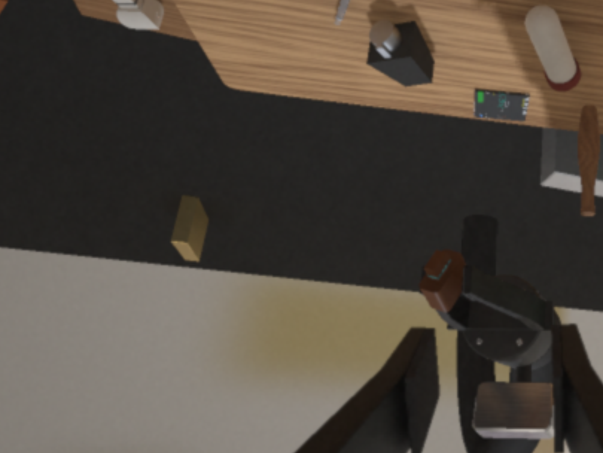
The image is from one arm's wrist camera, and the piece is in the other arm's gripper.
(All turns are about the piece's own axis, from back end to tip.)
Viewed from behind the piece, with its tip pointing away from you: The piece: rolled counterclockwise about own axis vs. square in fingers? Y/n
yes

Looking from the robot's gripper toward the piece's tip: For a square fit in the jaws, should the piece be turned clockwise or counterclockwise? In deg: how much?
19 degrees clockwise

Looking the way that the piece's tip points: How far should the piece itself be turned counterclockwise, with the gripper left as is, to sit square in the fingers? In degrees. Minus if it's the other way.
-19
